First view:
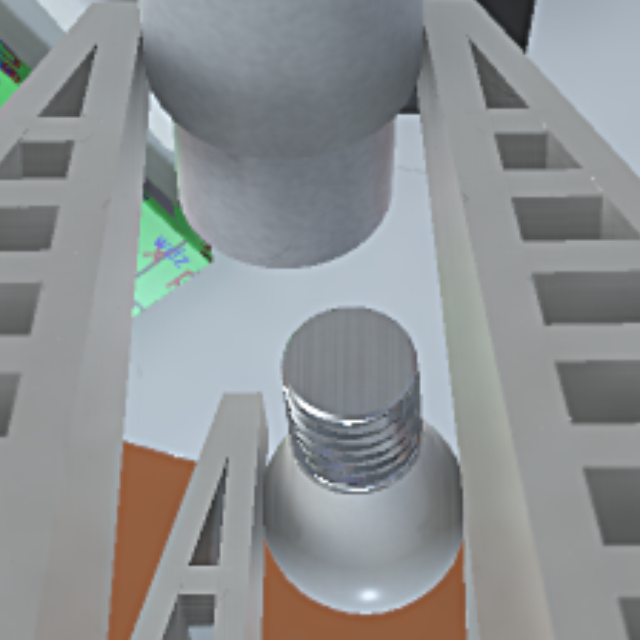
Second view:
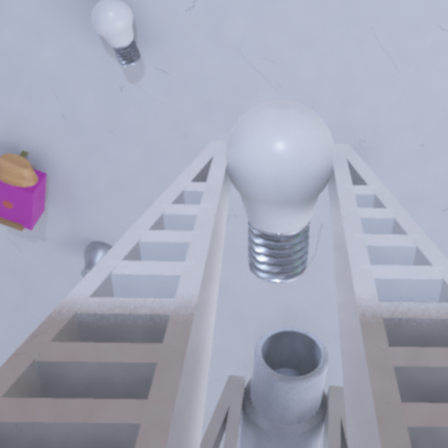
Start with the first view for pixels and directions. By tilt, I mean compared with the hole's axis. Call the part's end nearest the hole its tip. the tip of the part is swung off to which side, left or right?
left

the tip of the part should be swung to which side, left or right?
right

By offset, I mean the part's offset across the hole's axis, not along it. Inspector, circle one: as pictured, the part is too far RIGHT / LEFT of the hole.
Right

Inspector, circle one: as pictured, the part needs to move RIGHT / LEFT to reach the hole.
Left
